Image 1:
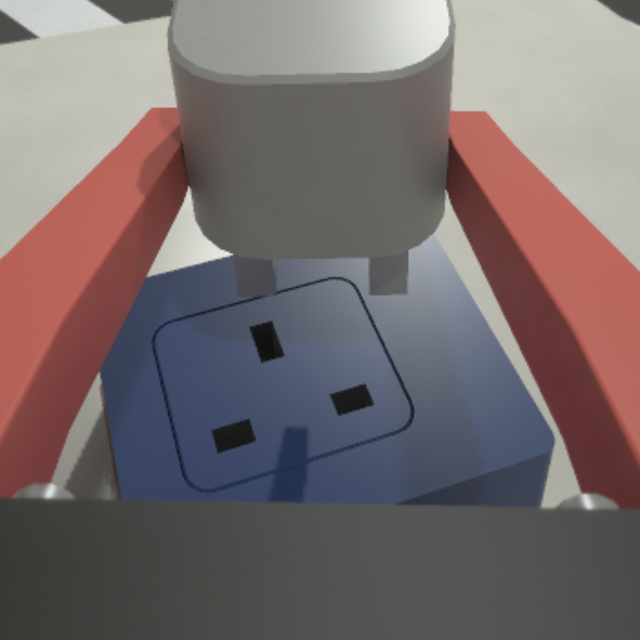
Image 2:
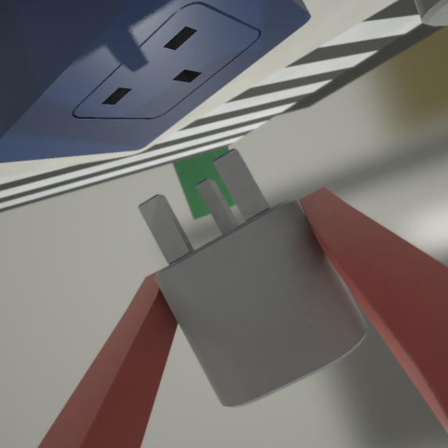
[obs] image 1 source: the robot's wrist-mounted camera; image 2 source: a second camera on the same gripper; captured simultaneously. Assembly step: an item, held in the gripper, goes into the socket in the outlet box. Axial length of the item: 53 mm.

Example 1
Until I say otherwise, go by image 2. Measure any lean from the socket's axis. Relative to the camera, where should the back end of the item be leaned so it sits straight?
Away from the camera
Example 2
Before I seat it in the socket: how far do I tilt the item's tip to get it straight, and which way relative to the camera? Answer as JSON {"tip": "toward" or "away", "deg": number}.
{"tip": "toward", "deg": 2.0}
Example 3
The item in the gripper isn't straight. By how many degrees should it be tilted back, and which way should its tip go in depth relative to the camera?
2.0°, tip toward the camera
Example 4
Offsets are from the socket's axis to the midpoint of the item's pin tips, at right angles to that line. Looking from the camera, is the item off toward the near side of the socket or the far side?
Far side
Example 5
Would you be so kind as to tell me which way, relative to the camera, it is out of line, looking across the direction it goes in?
Away from the camera
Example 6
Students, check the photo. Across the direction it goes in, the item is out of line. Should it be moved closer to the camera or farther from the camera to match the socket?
Closer
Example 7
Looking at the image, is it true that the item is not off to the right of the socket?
Yes
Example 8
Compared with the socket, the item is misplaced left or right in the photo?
Left
